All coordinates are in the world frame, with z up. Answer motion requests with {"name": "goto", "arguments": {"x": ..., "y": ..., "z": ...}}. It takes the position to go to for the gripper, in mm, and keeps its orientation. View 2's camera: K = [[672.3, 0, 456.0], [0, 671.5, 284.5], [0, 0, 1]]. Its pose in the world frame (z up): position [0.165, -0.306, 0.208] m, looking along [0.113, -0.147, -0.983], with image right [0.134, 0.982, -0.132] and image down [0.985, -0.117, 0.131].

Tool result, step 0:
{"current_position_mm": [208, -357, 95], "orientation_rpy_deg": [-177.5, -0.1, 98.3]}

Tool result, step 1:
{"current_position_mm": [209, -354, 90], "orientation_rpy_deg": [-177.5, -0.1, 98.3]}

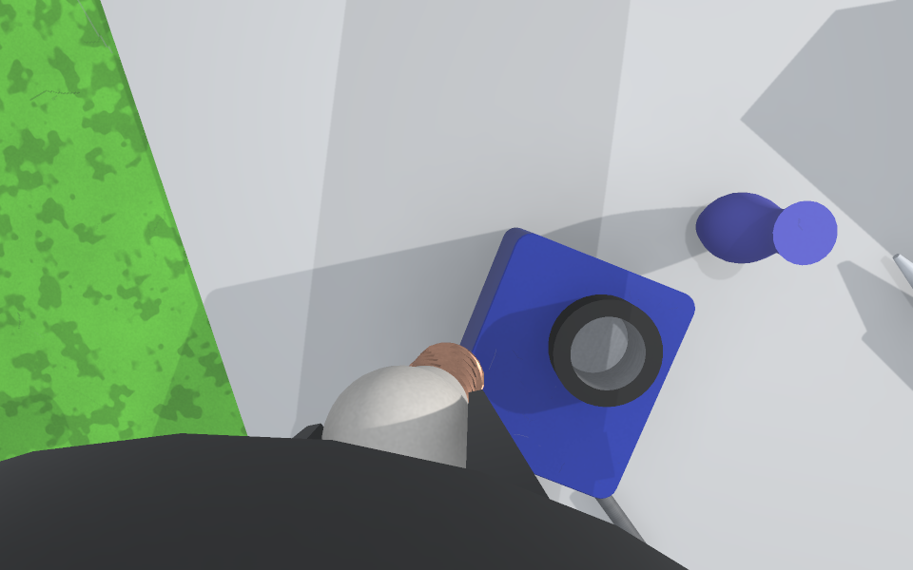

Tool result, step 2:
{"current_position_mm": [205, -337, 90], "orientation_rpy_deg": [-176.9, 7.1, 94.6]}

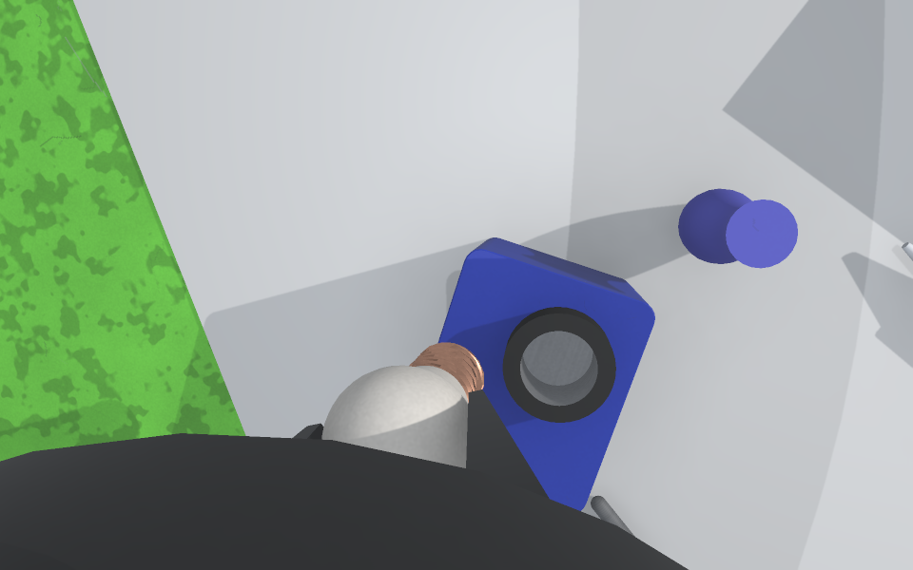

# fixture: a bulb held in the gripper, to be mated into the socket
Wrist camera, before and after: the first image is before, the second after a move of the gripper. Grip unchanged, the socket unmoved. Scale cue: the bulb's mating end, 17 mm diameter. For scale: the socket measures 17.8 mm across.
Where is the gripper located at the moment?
[205, -337, 90]
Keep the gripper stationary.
{"name": "goto", "arguments": {"x": 205, "y": -337, "z": 90}}
